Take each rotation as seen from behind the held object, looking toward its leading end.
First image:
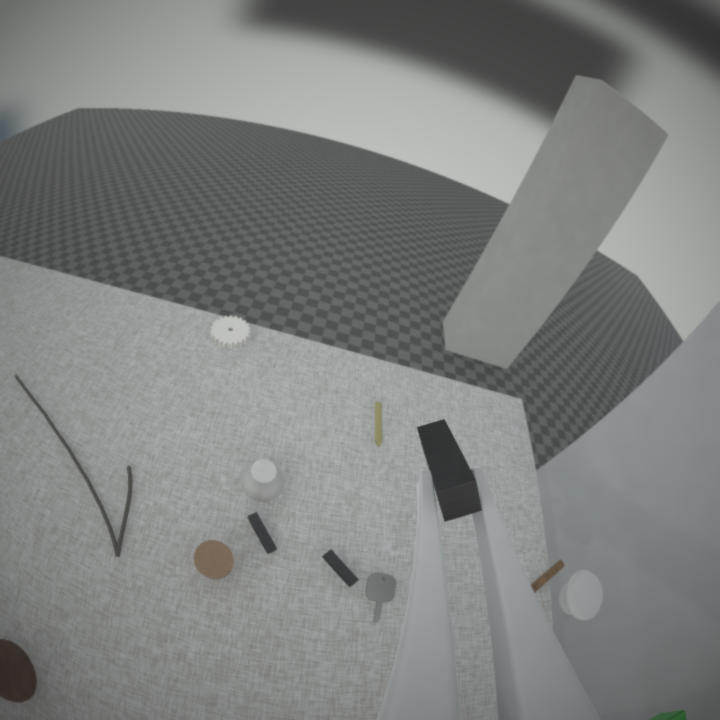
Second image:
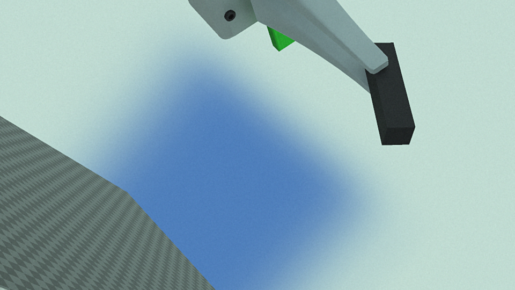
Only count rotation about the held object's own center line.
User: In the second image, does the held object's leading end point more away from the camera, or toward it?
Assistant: Toward
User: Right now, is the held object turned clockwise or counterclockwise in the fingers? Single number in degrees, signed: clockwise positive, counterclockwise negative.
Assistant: -17.1
